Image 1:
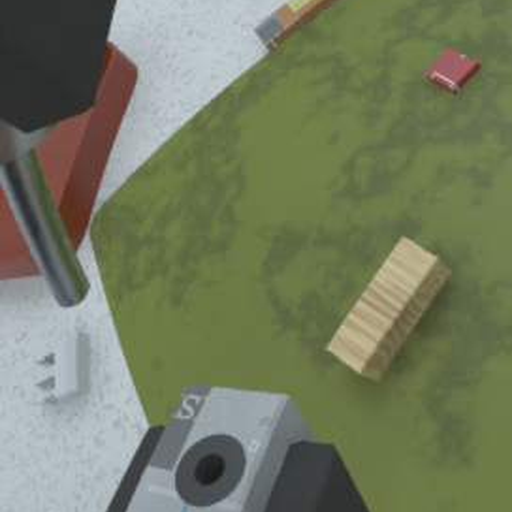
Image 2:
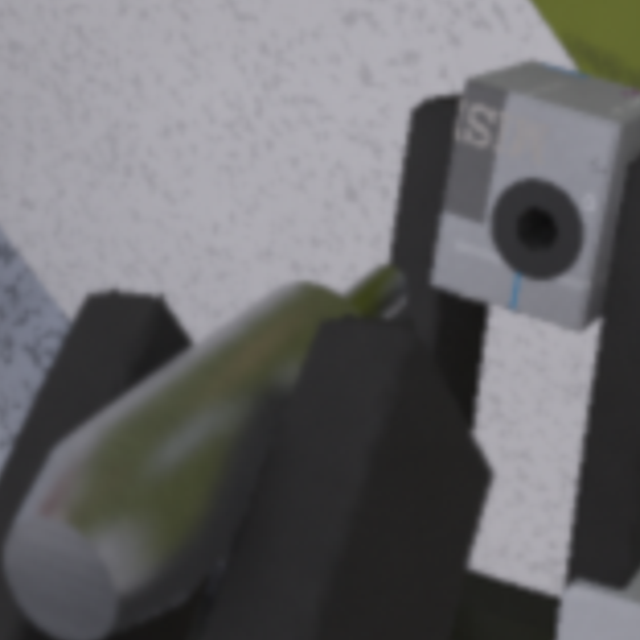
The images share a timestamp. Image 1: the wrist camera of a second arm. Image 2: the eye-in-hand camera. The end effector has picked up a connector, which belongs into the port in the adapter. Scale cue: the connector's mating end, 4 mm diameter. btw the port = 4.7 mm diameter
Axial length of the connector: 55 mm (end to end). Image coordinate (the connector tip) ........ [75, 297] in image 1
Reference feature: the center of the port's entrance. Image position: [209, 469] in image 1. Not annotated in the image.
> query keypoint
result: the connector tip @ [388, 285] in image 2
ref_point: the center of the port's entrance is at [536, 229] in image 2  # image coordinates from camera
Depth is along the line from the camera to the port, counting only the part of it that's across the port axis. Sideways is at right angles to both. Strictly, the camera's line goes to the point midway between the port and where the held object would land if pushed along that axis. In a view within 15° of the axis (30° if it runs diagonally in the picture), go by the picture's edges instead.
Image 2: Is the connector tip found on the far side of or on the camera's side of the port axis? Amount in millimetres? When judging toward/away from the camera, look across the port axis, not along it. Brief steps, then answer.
Image 2: leading end at [388, 285], port at [536, 229]
Image 1: leading end at [75, 297], port at [209, 469]
Let g be the gap along the axis, d the offset away from image 2's camera, and s the offset downward in image 2
s ≈ -2.3 mm
In image 2 it looks 13.5 mm out along the axis: 0.43 g + 0.9 d + 0.02 s = 13.5
In image 1 it looks 21.8 mm out along the axis: 0.7 g + 0.22 d - 0.68 s = 21.8
Solving: g = 28.5 mm, d = 1.5 mm
Answer: 1.5 mm to the far side
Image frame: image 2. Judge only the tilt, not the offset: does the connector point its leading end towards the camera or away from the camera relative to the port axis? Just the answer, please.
away
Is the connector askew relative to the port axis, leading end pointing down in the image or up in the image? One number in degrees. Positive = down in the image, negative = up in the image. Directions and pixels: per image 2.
-5
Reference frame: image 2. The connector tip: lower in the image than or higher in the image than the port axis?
higher
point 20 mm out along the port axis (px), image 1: [126, 364]
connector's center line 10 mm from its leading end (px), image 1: [37, 215]
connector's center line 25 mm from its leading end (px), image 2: [274, 384]
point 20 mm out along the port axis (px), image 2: [454, 278]
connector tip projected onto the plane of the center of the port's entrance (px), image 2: [517, 215]
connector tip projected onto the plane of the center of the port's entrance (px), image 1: [197, 461]
